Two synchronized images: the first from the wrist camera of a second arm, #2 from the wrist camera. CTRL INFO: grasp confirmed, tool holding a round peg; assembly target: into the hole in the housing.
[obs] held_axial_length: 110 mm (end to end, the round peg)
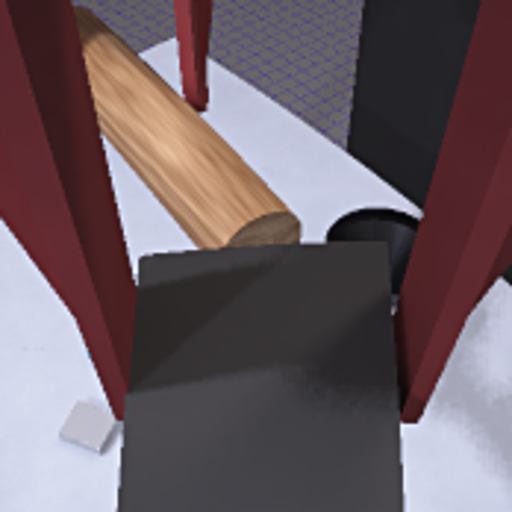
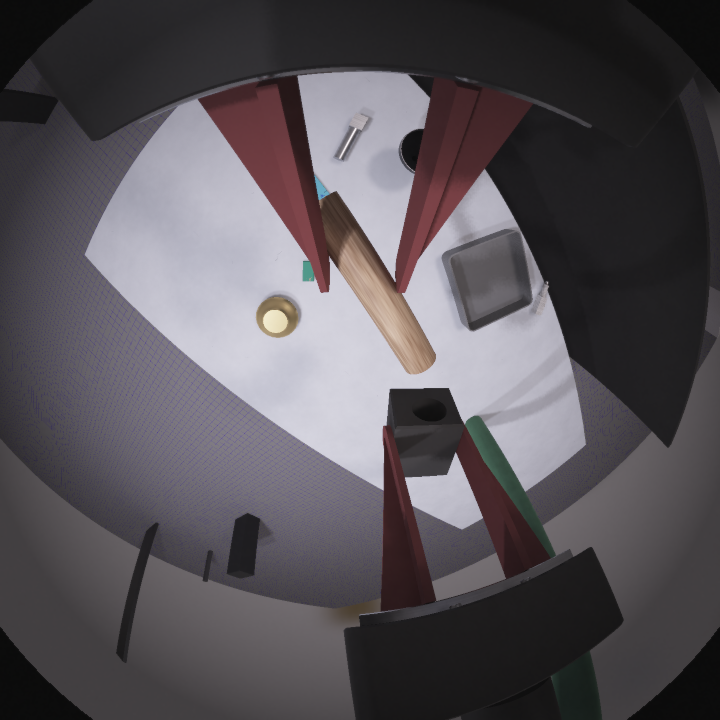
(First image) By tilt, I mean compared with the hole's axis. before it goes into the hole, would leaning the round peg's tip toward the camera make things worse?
yes
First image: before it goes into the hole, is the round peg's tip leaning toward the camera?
yes
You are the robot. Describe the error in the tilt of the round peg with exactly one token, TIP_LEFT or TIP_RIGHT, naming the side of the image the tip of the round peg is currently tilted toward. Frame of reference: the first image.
TIP_RIGHT
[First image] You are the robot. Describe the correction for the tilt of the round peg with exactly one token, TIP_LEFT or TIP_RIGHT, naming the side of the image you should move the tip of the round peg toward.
TIP_LEFT
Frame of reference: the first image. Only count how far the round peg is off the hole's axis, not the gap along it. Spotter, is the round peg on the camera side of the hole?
No
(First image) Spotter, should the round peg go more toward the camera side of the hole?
Yes
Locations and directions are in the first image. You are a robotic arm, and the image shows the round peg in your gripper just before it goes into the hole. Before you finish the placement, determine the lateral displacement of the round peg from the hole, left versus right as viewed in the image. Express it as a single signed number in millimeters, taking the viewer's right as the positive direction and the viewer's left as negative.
-4 mm
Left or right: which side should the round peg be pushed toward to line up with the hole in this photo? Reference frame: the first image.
right
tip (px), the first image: [260, 249]
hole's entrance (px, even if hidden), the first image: [280, 290]
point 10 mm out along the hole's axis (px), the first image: [280, 250]
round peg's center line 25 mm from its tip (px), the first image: [205, 185]
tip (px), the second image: [420, 361]
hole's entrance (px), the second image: [429, 409]
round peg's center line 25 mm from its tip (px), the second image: [402, 331]
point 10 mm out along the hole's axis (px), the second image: [431, 397]
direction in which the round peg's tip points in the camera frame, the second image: [0.53, 0.71, 0.46]
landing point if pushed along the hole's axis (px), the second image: [415, 392]
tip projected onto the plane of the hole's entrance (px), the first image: [259, 339]
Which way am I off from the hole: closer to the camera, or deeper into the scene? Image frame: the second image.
Deeper into the scene.
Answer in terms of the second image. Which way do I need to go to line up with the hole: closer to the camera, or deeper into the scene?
Closer to the camera.
